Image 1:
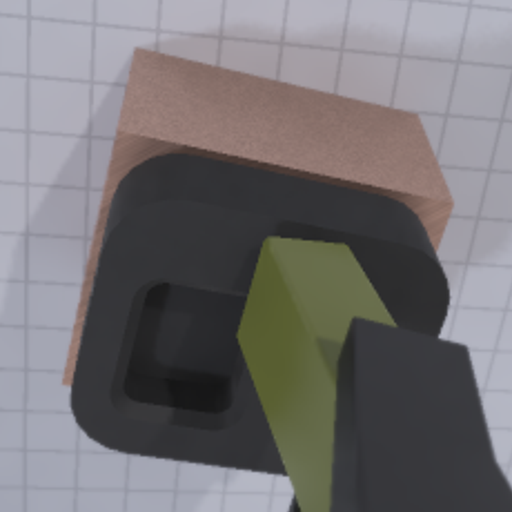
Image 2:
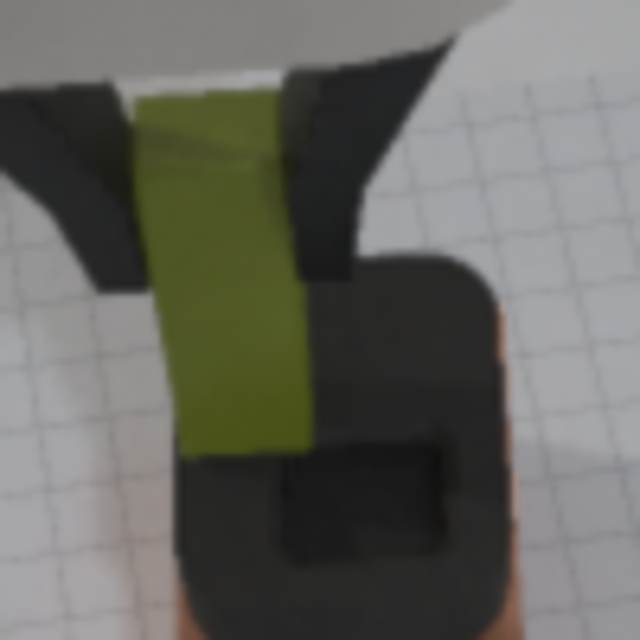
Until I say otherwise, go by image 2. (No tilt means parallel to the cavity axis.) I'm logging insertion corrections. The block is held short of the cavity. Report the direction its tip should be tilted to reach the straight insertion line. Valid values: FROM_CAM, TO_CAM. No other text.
FROM_CAM

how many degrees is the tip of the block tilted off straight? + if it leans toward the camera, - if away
+10.5°

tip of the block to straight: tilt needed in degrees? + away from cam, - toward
+10.5°

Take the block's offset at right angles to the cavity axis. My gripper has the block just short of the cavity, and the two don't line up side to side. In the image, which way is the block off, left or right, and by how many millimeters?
Left, 13.6 mm

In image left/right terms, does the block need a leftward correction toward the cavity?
No

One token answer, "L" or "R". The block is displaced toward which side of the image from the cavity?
L

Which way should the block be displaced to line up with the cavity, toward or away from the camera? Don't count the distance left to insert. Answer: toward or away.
toward
